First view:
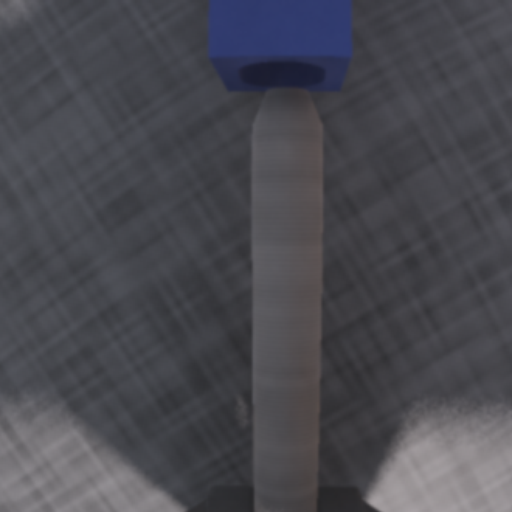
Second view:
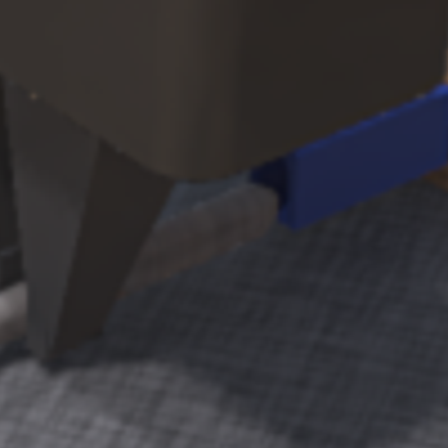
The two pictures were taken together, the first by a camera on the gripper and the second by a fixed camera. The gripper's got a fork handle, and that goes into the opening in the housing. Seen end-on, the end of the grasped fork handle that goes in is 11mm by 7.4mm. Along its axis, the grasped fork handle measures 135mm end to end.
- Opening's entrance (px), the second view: (273, 179)
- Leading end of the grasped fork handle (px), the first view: (287, 93)
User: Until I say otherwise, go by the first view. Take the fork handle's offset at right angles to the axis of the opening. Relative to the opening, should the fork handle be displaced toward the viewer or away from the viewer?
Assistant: Toward the viewer
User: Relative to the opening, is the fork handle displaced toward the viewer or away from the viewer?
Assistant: Away from the viewer
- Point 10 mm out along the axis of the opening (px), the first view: (281, 170)
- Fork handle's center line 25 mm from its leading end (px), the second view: (167, 247)
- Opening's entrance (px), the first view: (282, 75)
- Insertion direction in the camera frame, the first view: [0.00, -0.96, -0.27]
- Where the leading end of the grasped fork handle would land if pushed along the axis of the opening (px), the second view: (273, 202)
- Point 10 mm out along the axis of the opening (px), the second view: (232, 196)
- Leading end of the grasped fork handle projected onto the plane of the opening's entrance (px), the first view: (287, 85)
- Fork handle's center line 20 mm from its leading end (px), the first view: (286, 273)
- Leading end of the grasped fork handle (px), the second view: (269, 203)
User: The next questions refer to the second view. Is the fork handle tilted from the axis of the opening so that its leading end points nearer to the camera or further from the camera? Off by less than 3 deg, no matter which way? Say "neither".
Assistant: neither
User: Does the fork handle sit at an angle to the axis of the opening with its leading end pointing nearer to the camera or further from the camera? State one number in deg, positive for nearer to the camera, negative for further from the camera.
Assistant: 0
